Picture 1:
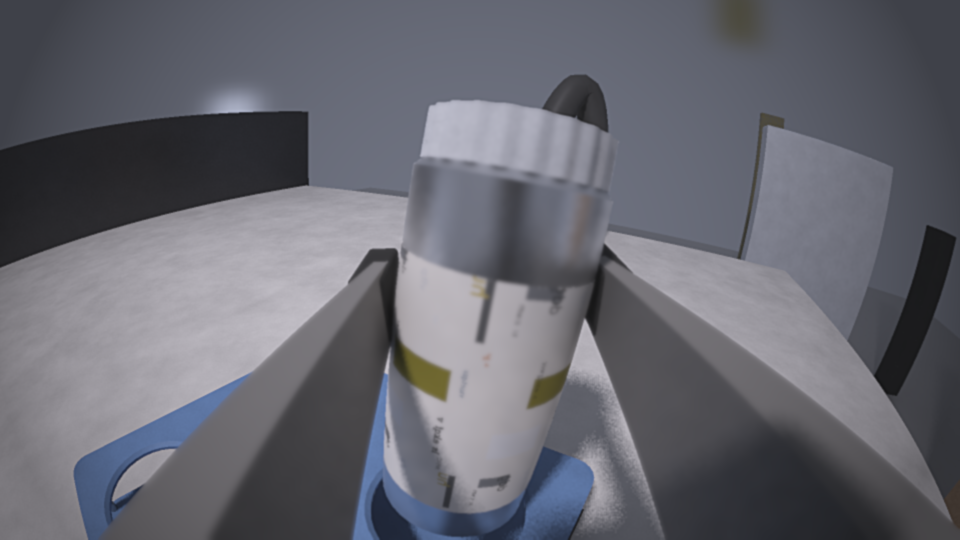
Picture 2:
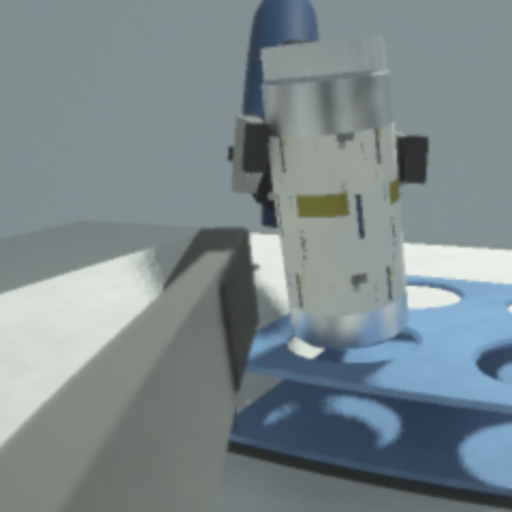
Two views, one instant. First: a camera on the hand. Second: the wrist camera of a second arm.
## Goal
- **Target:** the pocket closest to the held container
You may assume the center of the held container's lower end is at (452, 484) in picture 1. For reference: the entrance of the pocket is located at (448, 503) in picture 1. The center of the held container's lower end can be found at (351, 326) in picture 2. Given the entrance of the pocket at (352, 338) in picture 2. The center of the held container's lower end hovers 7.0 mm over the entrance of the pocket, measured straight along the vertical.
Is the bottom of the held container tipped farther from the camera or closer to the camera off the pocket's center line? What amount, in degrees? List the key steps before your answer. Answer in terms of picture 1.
Bottom at (452, 484)
50 mm back along its center line: (476, 372)
If it were straight, that would be at (455, 380)
The difference has a component of 10.3 px farther from the camera
At about 2.14 px/mm, that's 10.3 / 2.14 = 4.8 mm
Its rear end leans asin(4.8 / 50) = 6° that way, so its bottom points closer to the camera
Answer: closer, 6 degrees

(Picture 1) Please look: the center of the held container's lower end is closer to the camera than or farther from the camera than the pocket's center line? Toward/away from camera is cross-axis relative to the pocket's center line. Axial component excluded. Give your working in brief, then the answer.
Picture 1: bottom at (452, 484), pocket at (448, 503)
Picture 2: bottom at (351, 326), pocket at (352, 338)
Let g be the gap along the axis, d the offset away from picture 1's camera, and s the offset to the right in picture 1
s ≈ 1.5 mm
In picture 1 it looks 7.4 mm out along the axis: 0.53 g + 0.85 d - 0.01 s = 7.4
In picture 2 it looks 5.1 mm out along the axis: 0.95 g - 0.32 d - 0.06 s = 5.1
Solving: g = 6.9 mm, d = 4.4 mm
Answer: farther
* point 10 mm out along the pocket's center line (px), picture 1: (448, 489)
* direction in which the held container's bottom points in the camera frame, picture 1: [-0.17, 0.96, 0.24]
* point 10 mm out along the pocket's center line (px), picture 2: (352, 316)
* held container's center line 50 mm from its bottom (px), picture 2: (339, 213)
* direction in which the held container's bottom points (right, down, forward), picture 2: [0.08, 0.95, 0.32]
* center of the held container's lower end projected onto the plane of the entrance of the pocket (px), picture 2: (351, 341)
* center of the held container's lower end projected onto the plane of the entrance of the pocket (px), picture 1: (452, 494)
